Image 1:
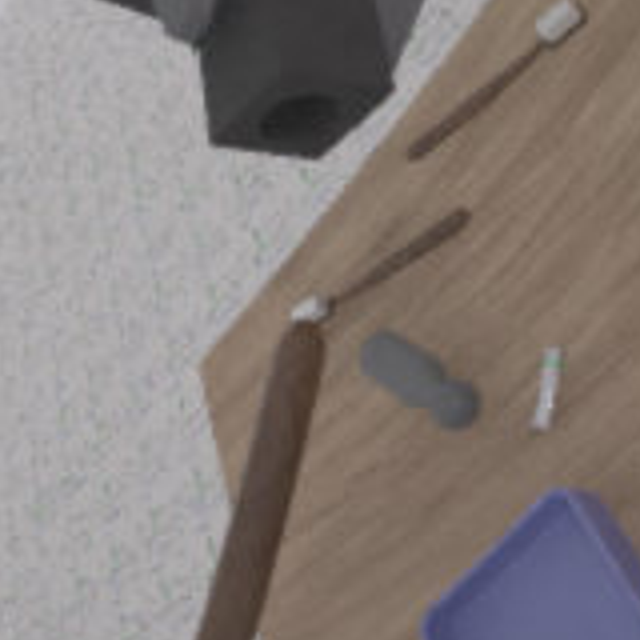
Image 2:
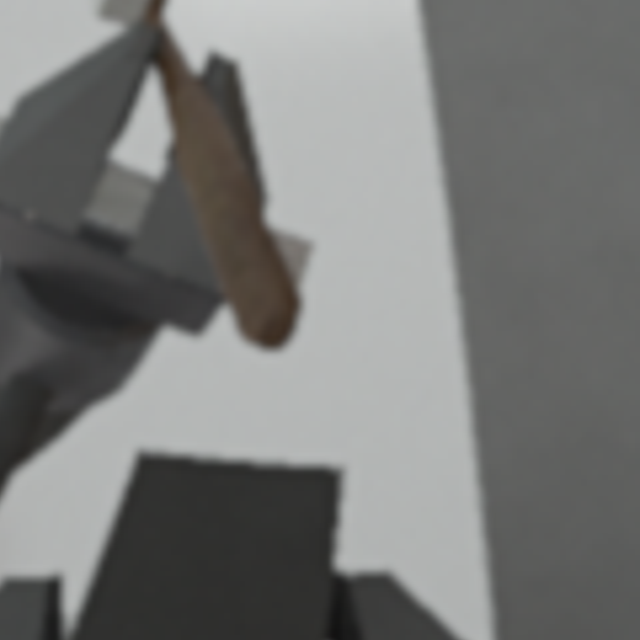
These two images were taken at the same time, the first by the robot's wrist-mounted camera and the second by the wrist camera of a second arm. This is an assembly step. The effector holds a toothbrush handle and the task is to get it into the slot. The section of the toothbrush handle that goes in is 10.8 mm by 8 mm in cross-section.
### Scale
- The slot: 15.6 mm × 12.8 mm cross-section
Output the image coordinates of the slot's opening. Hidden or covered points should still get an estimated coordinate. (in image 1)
(300, 119)
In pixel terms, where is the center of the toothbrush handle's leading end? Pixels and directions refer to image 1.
(306, 327)
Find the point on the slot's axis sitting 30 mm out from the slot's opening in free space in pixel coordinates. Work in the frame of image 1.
(327, 290)
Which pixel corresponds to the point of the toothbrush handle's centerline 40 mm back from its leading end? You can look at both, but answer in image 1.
(243, 574)
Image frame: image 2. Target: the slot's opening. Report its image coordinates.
(237, 540)
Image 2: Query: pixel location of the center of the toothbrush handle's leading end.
(277, 334)
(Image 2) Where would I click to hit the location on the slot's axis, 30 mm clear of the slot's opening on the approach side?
(268, 394)
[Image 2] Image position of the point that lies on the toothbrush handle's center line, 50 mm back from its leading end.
(206, 156)
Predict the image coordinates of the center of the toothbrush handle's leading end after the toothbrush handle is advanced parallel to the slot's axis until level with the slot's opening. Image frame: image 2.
(244, 489)
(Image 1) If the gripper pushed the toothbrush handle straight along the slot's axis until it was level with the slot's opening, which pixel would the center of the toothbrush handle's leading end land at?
(280, 142)
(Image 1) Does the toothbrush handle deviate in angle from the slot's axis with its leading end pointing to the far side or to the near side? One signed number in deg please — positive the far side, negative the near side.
7
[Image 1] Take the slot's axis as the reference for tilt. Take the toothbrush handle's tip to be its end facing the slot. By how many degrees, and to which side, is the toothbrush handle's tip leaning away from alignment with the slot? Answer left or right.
19 degrees, right
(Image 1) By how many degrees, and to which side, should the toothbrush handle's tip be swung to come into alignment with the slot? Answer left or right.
19 degrees, left
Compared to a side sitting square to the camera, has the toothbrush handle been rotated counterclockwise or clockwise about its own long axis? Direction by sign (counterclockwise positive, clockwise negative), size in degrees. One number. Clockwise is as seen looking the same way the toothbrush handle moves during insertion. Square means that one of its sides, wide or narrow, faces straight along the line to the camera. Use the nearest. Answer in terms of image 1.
-6
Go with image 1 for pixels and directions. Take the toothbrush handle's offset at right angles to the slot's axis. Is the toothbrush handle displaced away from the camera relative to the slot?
Yes
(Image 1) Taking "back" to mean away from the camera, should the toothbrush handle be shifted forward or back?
forward
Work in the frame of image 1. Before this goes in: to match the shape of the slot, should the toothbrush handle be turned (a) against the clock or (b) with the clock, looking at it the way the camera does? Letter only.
b
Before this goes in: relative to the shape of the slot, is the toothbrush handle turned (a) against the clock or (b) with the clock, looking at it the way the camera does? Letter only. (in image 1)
a
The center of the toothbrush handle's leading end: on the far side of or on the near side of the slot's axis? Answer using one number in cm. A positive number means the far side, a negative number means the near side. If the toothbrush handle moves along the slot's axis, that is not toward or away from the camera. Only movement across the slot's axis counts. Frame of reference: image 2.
-0.8
